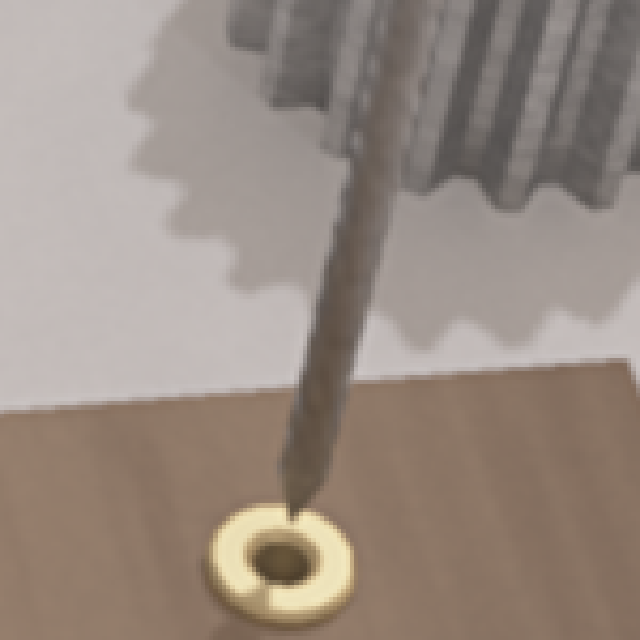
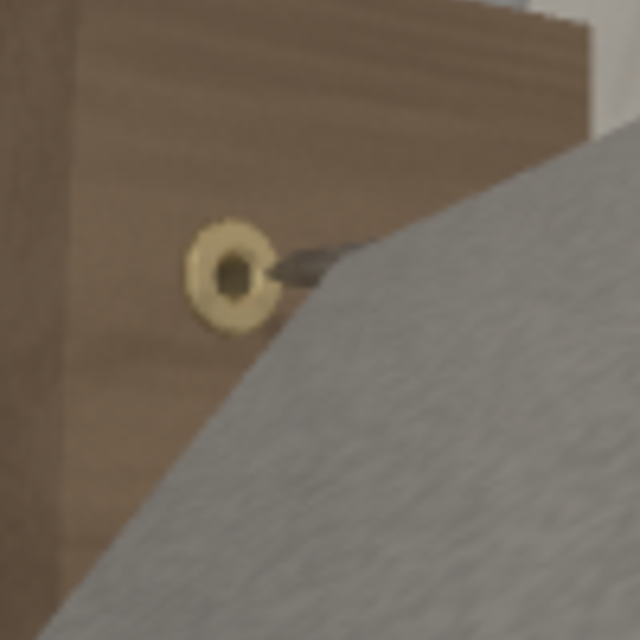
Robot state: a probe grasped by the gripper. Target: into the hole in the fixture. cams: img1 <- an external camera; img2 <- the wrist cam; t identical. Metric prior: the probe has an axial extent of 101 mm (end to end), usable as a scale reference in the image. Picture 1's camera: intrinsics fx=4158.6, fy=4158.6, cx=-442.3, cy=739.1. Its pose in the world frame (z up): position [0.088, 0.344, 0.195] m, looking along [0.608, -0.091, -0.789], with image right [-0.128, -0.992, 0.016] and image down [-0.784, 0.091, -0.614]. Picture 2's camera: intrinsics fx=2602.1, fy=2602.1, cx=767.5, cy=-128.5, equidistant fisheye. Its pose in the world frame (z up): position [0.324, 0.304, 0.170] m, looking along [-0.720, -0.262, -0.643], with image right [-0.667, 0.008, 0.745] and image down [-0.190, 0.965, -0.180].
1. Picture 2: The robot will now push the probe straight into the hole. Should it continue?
Yes. It's lined up and straight, so guide it straight in.

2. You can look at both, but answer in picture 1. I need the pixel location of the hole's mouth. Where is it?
(282, 557)

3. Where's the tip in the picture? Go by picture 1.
(291, 521)

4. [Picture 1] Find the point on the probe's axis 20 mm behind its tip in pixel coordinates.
(356, 244)

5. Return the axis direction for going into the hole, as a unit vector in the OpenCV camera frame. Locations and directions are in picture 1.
[-0.02, 0.61, 0.79]

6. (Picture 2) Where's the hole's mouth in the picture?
(238, 276)

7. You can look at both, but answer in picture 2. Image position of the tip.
(264, 273)

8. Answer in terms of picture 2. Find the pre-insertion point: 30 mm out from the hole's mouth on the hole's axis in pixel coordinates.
(547, 241)

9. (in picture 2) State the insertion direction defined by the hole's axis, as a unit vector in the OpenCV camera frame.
[-0.74, 0.18, 0.64]

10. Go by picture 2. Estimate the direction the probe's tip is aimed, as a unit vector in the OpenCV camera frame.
[-0.74, 0.18, 0.64]

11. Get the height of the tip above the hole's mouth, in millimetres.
2.9

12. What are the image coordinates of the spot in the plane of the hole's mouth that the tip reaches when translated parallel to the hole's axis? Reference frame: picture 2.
(238, 276)

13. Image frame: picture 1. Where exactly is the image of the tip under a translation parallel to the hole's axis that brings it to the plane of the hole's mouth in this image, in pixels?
(282, 557)
